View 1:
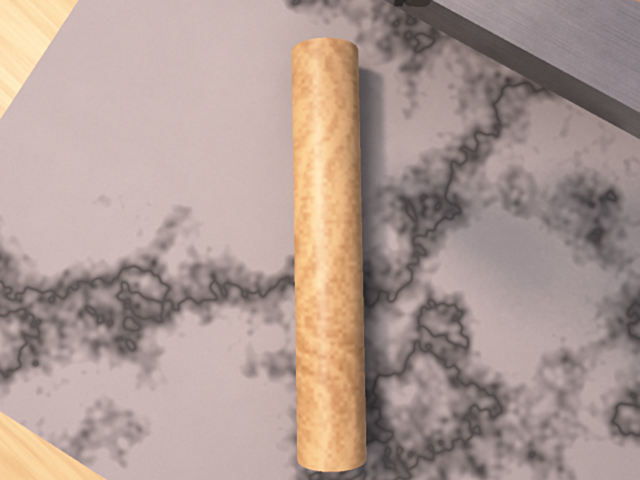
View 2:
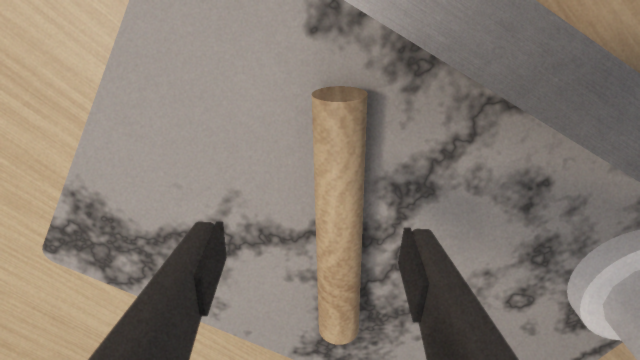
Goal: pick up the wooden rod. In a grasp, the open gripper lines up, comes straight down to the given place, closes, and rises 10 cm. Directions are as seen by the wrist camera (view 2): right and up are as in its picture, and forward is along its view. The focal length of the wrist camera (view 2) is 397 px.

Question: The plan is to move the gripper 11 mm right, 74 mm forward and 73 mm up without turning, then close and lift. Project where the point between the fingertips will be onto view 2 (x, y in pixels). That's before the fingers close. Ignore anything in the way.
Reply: [337, 78]

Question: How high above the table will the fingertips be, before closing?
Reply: 17 mm

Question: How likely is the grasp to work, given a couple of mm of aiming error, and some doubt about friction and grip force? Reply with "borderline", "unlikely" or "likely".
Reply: unlikely
